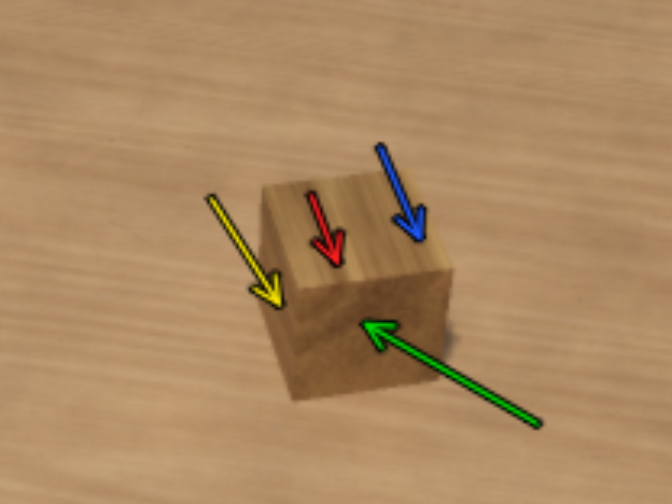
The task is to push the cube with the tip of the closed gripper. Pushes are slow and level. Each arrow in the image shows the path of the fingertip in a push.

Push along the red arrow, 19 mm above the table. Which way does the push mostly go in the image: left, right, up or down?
down

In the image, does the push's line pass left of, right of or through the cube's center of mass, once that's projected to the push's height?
Through it

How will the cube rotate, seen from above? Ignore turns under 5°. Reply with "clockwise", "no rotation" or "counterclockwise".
no rotation
